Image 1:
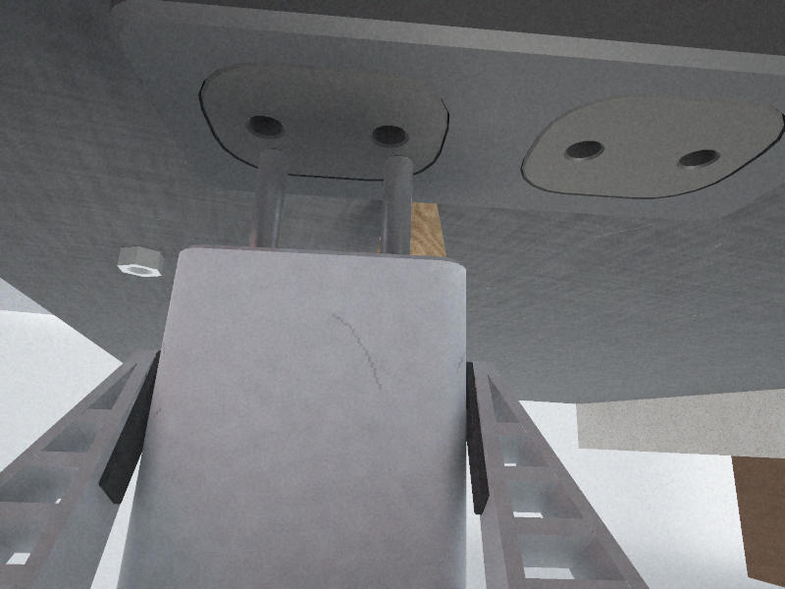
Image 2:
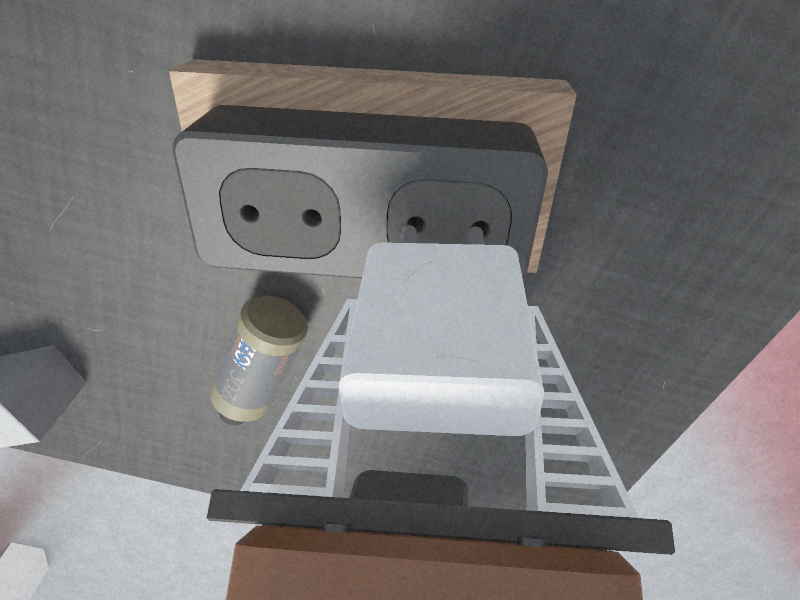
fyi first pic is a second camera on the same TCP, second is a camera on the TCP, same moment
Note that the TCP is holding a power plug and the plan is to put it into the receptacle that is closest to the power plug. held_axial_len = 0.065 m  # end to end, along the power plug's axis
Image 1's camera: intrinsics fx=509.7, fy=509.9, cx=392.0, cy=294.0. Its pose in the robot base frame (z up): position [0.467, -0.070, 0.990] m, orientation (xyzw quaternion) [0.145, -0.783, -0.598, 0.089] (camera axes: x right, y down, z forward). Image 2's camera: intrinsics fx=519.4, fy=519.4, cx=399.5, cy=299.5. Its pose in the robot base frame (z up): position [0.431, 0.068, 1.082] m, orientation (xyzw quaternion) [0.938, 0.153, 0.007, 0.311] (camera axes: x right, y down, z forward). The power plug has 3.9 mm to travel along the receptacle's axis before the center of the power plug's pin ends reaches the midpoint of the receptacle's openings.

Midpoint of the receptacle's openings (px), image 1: (328, 132)
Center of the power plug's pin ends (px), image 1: (337, 157)
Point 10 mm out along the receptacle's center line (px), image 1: (323, 191)
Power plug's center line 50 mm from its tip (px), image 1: (306, 509)
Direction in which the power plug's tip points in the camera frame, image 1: [0.04, -0.95, 0.31]
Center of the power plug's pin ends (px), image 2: (442, 231)
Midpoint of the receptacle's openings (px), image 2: (447, 227)
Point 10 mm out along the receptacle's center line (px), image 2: (447, 244)
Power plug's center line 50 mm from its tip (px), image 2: (440, 352)
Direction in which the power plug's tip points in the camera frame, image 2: [0.07, -0.62, 0.78]
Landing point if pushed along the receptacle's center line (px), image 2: (442, 225)
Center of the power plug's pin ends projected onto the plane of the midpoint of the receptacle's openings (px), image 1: (339, 135)

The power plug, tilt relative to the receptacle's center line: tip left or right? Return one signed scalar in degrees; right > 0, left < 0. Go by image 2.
-0.6

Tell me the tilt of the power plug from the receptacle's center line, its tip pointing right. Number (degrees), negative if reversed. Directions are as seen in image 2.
-0.6

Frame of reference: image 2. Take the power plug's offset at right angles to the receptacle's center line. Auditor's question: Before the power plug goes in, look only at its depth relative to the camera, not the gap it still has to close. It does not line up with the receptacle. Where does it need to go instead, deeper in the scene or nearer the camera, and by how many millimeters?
Deeper in the scene, 0.7 mm

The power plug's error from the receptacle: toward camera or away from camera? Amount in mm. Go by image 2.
Toward camera, 0.7 mm.

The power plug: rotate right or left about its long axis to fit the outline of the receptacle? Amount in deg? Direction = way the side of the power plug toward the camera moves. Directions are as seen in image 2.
Right, 2.9°

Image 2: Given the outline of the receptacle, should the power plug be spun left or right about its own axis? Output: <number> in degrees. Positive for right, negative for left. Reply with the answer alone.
2.9

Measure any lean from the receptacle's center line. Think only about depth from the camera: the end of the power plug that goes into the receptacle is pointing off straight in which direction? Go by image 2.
Toward the camera

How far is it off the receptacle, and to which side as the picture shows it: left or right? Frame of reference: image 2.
1.6 mm to the left

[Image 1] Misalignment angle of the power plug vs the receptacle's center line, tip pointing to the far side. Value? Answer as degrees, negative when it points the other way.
2.3

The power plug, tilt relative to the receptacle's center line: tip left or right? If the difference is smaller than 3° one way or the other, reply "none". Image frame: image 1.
none
